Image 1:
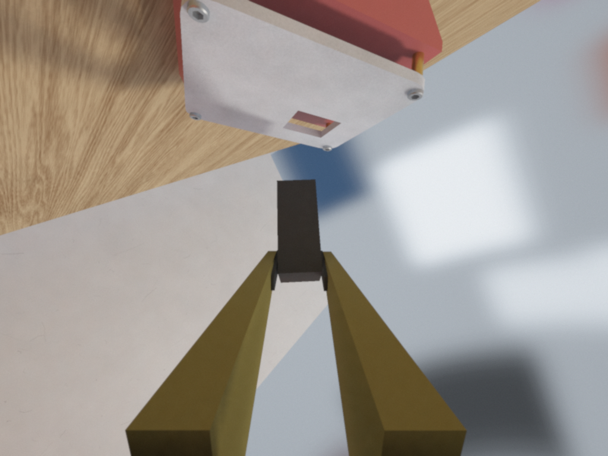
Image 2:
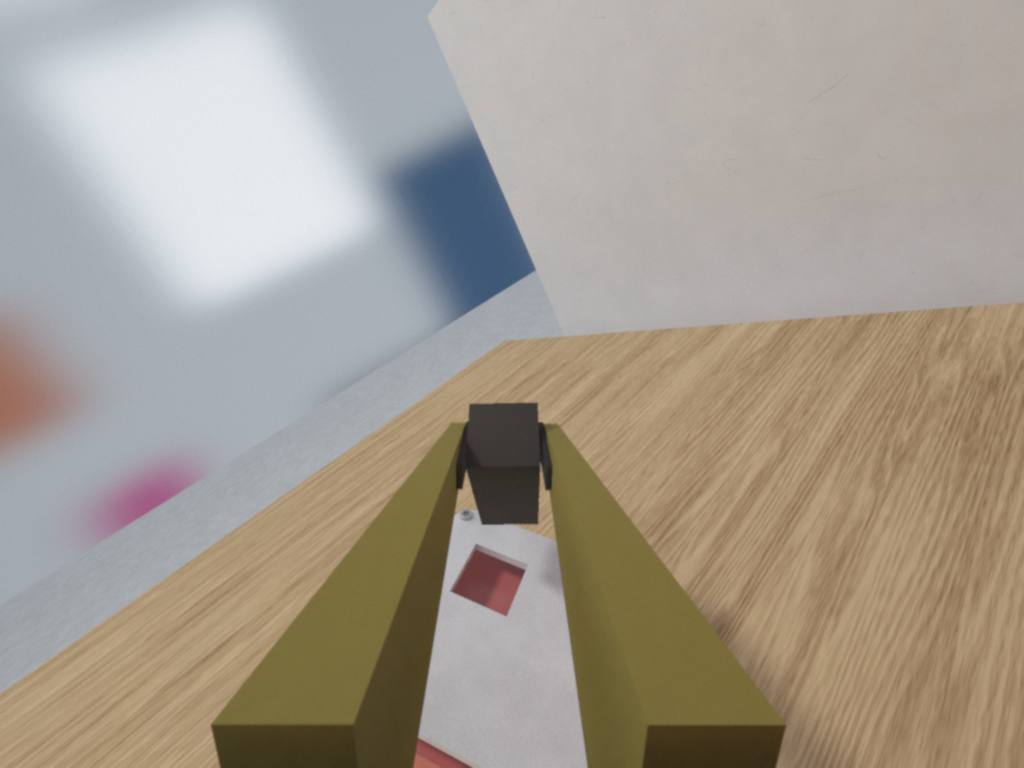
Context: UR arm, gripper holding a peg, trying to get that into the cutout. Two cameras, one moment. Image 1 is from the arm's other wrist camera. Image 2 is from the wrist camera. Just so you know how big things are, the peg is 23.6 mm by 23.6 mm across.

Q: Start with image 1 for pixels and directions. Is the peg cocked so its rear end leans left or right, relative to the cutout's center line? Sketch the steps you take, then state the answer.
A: Leading end at [296, 190]
50 mm back along its center line: [299, 264]
If it were straight, that would be at [289, 267]
The difference has a component of 10.1 px right
At about 1.64 px/mm, that's 10.1 / 1.64 = 6.2 mm
Its rear end leans asin(6.2 / 50) = 7° that way, so its leading end points left
=> right

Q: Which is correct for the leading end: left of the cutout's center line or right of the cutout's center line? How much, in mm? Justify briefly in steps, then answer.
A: Leading end at [296, 190], cutout at [310, 125]
Gap along the axis ≈ 36.9 mm
Pushed straight in, it lands at [301, 134]
Its miss has a component of 8.3 px left
Scale that way ≈ 1.59 px/mm
Offset = 8.3 / 1.59 = 5.2 mm
=> left, 5.2 mm

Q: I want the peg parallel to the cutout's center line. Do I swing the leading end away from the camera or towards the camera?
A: towards

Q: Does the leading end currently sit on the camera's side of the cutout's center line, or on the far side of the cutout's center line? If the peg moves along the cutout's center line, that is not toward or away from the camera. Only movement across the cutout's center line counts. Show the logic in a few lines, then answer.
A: Image 1: leading end at [296, 190], cutout at [310, 125]
Image 2: leading end at [509, 497], cutout at [490, 577]
Let g be the gap along the axis, d the offset away from image 1's camera, and s the offset to the right in image 1
s ≈ -5.2 mm
In image 1 it looks 39.7 mm out along the axis: 0.92 g + 0.4 d + 0.01 s = 39.7
In image 2 it looks 32.5 mm out along the axis: 0.54 g + 0.84 d - 0.05 s = 32.5
Solving: g = 36.8 mm, d = 14.7 mm
=> far side

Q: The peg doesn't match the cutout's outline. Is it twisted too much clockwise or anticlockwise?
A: anticlockwise

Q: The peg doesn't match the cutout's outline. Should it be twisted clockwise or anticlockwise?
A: clockwise
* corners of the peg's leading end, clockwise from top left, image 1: [276, 180], [315, 179], [313, 198], [279, 199]
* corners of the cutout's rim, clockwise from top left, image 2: [475, 543], [528, 564], [506, 616], [449, 591]
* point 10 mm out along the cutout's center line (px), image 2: [491, 564]
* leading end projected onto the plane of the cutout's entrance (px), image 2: [502, 549]
